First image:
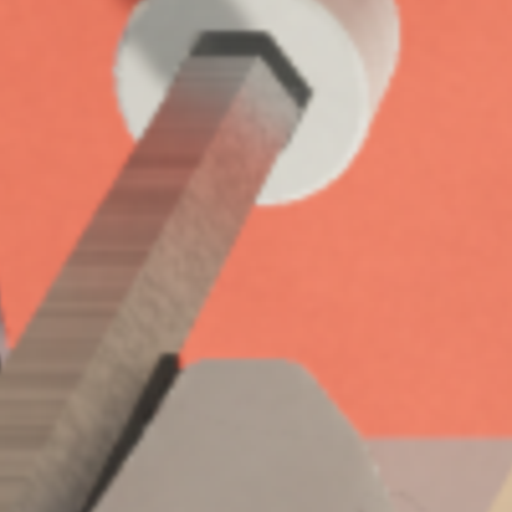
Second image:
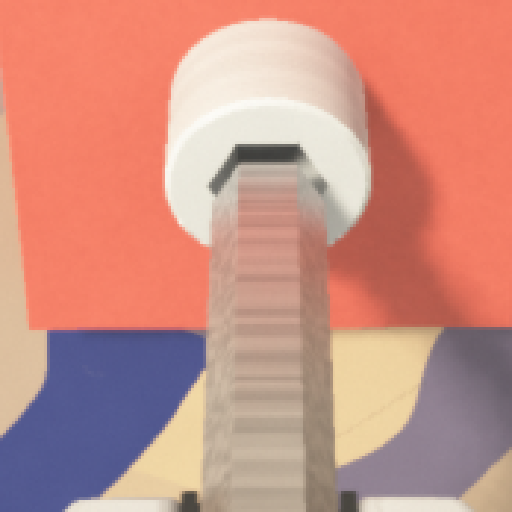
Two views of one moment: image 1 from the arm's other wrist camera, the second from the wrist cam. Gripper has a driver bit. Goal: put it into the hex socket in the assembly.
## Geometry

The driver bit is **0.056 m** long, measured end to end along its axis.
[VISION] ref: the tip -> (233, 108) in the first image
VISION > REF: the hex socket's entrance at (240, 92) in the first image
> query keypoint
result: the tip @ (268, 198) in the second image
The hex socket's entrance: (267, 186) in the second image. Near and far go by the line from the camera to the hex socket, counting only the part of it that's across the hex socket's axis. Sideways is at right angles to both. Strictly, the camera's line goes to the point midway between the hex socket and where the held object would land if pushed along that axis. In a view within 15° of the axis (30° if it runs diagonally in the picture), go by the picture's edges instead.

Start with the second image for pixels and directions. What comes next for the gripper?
It's lined up and straight, so guide it straight in.
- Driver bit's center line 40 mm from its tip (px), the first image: (35, 470)
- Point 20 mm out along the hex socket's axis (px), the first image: (153, 248)
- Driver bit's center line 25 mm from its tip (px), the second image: (269, 460)
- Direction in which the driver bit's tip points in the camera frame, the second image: [0.01, -0.60, 0.80]
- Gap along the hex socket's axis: 1.7 mm
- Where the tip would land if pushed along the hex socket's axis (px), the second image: (268, 183)
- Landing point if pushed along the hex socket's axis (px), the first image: (240, 96)
